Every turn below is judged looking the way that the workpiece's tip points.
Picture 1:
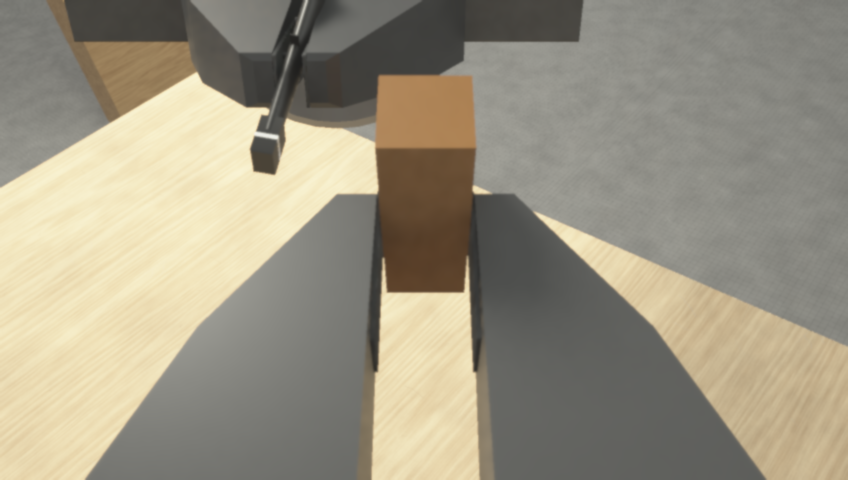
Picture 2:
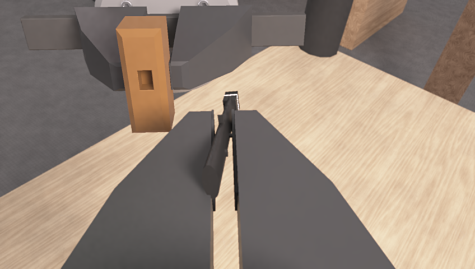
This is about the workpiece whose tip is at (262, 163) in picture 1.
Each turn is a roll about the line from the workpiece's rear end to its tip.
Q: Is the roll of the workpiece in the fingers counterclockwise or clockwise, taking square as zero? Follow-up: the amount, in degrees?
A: Counterclockwise, 6.1°
